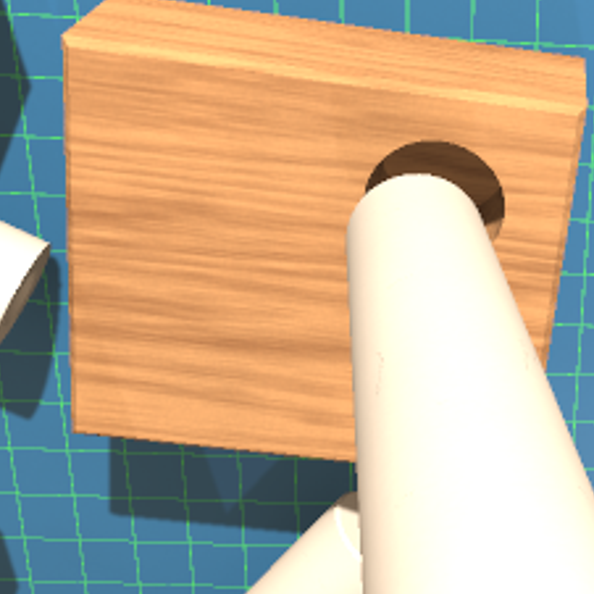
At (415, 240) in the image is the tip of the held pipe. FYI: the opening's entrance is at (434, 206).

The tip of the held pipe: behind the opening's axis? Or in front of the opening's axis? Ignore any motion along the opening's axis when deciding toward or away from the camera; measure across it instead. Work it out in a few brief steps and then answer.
Tip at (415, 240), opening at (434, 206)
Gap along the axis ≈ 9.0 mm
Pushed straight in, it lands at (421, 216)
Its miss has a component of 13.2 px away from the viewer
Scale that way ≈ 5.59 px/mm
Offset = 13.2 / 5.59 = 2.4 mm
Answer: behind
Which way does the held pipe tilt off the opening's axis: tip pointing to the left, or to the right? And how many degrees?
left, 8°
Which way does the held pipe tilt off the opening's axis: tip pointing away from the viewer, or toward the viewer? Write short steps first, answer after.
Tip at (415, 240)
50 mm back along its center line: (443, 364)
If it were straight, that would be at (372, 422)
The difference has a component of 64.7 px toward the viewer
At about 7.11 px/mm, that's 64.7 / 7.11 = 9.1 mm
Its tail end leans asin(9.1 / 50) = 10° that way, so its tip points away from the viewer
Answer: away
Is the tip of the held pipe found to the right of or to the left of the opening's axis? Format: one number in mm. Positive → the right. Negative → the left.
-1.6
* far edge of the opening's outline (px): (420, 266)
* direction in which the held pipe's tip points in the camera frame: [-0.22, -0.28, 0.94]
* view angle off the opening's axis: 25°
